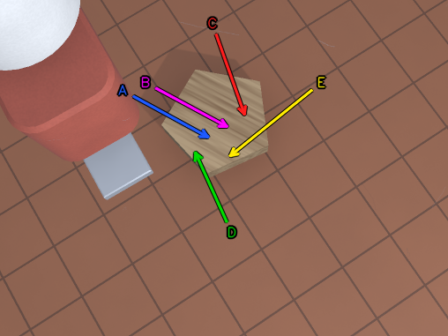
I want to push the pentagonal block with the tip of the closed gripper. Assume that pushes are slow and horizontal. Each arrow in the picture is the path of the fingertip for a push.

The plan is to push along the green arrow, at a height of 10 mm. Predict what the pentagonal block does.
It slides, and turns clockwise by about 25° (seen from above).
